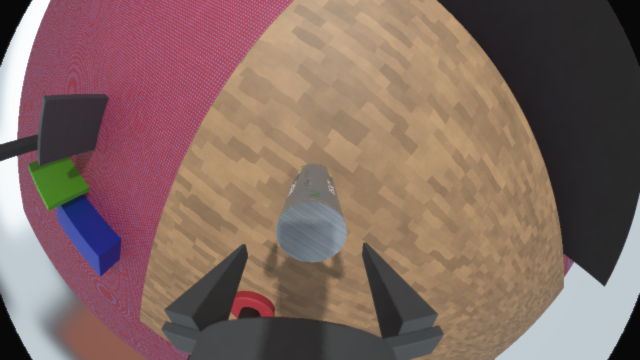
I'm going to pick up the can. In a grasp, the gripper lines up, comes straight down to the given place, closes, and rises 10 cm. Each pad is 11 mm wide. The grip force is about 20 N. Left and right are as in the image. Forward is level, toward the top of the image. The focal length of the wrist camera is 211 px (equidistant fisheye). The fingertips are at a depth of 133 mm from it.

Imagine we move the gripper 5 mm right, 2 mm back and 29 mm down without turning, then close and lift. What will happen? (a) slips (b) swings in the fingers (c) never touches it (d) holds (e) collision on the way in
d

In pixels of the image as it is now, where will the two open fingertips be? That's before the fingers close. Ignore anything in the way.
(262, 232) and (360, 229)

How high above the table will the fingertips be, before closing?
126 mm
